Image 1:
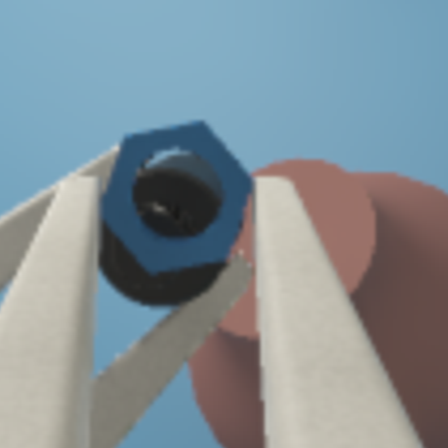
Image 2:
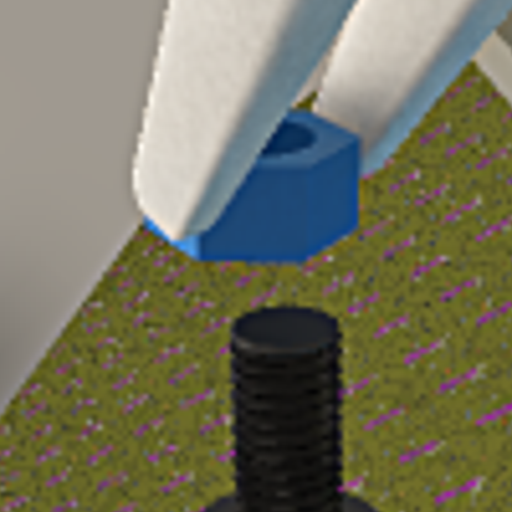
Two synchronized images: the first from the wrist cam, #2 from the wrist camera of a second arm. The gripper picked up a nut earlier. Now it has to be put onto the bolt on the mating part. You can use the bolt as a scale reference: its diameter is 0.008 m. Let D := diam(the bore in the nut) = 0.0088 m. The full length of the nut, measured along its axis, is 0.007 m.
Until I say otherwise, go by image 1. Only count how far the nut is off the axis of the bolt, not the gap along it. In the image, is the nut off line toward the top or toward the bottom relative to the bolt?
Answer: Toward the top

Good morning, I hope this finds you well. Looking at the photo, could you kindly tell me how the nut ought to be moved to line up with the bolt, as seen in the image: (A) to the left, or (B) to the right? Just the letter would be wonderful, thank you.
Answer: A

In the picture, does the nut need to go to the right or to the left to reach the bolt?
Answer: It needs to go to the left.
